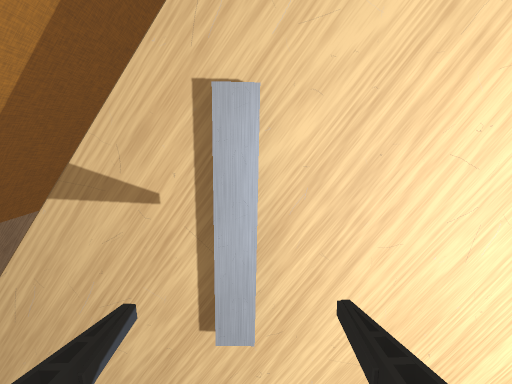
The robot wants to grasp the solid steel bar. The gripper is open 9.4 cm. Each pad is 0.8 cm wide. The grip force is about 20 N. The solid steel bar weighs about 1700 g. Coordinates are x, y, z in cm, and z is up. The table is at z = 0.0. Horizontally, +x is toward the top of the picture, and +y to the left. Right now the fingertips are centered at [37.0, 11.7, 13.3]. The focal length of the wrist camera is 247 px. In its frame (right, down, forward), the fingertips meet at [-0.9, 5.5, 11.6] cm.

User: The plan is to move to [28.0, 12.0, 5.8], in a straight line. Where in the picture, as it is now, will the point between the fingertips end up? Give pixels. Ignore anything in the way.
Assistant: [240, 345]

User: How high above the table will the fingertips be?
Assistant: 5.8 cm

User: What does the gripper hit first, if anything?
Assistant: Nothing

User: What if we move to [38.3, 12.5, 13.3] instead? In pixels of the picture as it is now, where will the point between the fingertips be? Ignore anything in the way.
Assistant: [218, 284]

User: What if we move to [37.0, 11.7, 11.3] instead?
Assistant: [239, 285]
